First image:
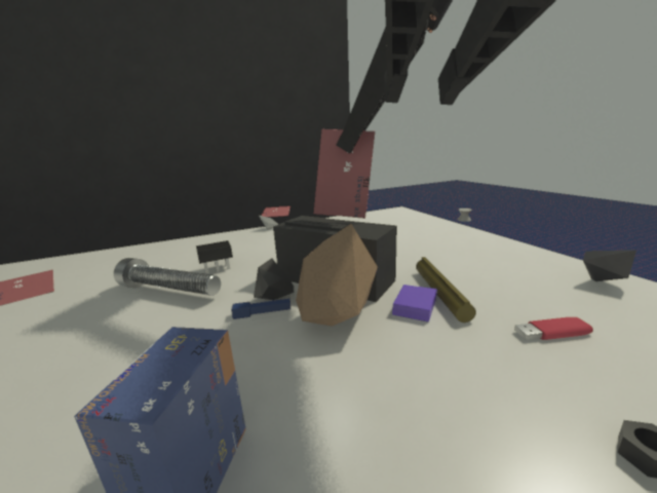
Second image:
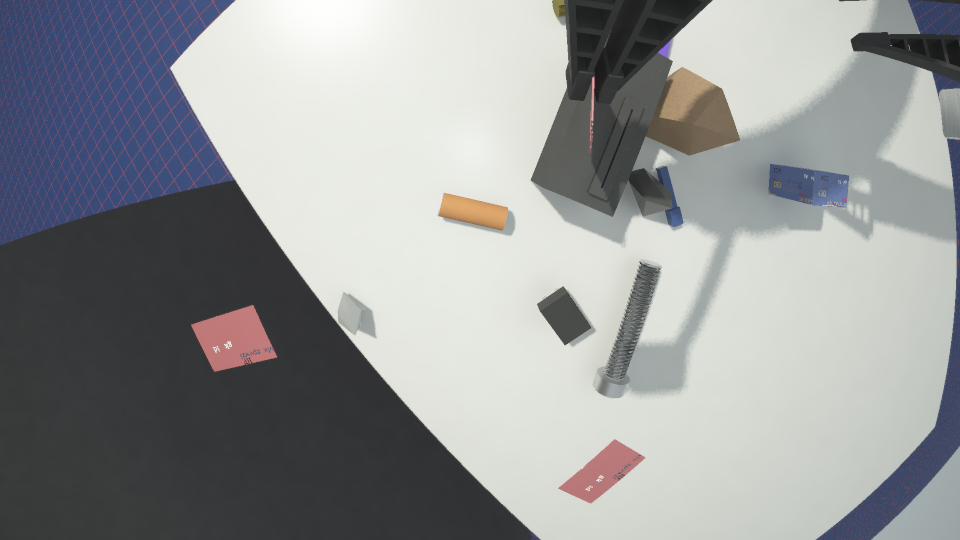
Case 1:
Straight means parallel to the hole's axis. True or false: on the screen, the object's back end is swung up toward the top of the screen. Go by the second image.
True

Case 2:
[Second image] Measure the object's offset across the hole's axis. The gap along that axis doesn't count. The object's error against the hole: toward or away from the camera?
Toward

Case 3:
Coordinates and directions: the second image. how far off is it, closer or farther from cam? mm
closer, 14.4 mm

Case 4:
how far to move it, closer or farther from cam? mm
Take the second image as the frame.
farther, 14.4 mm

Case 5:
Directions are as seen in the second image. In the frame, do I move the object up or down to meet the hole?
down

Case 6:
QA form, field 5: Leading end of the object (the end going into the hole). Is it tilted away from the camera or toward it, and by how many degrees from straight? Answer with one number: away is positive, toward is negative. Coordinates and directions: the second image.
14.7°

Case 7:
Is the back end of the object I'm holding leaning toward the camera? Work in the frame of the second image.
Yes.

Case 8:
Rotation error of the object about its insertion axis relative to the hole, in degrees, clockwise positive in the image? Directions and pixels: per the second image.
-18.8

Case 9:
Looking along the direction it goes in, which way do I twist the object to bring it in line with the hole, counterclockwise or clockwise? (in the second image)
Twist it 18.8° clockwise.

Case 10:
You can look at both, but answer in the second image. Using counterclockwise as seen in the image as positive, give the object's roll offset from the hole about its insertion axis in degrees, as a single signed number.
18.8
